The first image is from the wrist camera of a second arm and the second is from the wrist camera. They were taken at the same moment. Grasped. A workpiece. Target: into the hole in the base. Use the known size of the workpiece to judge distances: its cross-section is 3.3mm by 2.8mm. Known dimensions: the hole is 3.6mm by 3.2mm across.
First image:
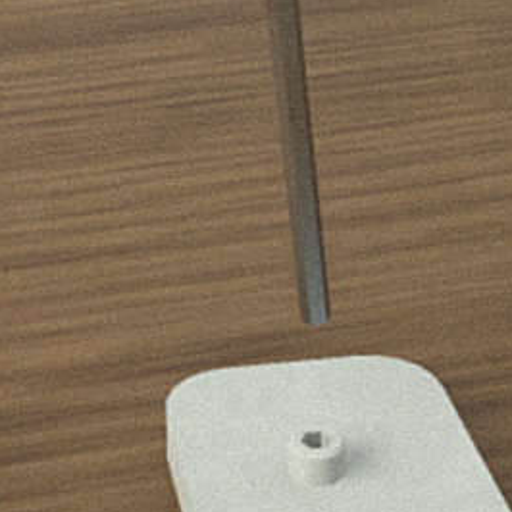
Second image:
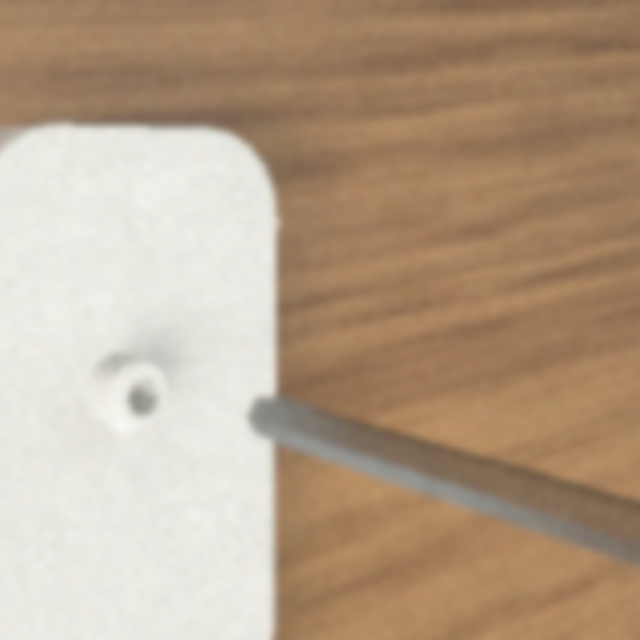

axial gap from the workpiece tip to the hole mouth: 14 mm
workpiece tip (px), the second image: [262, 414]
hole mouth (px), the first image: [316, 440]
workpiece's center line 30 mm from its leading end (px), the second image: [603, 521]
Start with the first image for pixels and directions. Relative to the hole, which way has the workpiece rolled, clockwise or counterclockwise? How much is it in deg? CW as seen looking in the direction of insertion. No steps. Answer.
counterclockwise, 1 degree
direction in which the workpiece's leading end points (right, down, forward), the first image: [0.14, 0.89, 0.42]
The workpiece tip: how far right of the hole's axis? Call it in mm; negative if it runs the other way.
0
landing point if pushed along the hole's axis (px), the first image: [314, 434]
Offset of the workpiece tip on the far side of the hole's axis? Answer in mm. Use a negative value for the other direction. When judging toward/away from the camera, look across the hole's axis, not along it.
1
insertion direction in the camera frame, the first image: [0.04, 0.91, 0.41]
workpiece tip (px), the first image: [316, 319]
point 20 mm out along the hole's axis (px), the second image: [317, 444]
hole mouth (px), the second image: [143, 397]
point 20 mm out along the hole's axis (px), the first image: [319, 277]
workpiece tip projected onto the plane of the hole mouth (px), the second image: [144, 384]
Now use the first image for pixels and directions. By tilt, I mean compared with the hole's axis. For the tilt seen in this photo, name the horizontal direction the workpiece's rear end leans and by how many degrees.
Left, 6°
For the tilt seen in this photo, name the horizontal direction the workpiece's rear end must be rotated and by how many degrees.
Right, 6°
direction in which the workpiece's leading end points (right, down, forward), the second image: [-0.47, 0.00, 0.88]
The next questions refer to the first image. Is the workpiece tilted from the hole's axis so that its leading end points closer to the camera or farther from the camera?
farther
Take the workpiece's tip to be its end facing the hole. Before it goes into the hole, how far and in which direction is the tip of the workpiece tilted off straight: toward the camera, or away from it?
2° away from the camera
